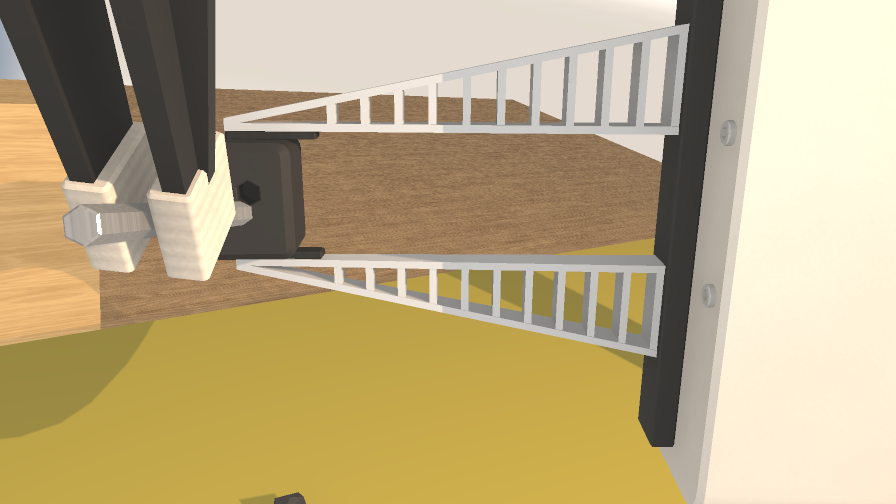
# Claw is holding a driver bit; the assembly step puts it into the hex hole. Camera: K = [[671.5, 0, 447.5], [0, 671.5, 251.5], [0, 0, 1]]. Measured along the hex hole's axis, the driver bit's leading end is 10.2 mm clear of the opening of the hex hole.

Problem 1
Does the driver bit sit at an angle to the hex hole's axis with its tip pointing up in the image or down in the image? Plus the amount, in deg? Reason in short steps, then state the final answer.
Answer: Tip at x=242, y=213
50 mm back along its center line: x=129, y=221
If it were straight, that would be at x=148, y=298
The difference has a component of 74.8 px up in the image
At about 7.33 px/mm, that's 74.8 / 7.33 = 10.2 mm
Its rear end leans asin(10.2 / 50) = 12° that way, so its tip points down in the image
Answer: Down, 12°

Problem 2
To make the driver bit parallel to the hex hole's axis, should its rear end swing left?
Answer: No

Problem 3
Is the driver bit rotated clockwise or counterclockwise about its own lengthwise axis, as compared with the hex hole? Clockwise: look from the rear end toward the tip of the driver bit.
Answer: Counterclockwise

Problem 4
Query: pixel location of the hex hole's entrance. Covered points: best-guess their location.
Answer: x=247, y=193

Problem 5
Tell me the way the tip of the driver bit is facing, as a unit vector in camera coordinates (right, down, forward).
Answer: [-0.01, -0.08, 1.00]

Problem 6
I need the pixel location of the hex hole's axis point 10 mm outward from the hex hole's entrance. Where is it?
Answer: x=236, y=203

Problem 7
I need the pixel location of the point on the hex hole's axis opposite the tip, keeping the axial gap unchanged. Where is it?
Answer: x=235, y=203

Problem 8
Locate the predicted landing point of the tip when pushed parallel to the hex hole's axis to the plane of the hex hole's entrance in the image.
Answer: x=253, y=202

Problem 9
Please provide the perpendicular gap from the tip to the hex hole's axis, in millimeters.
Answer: 2.3 mm
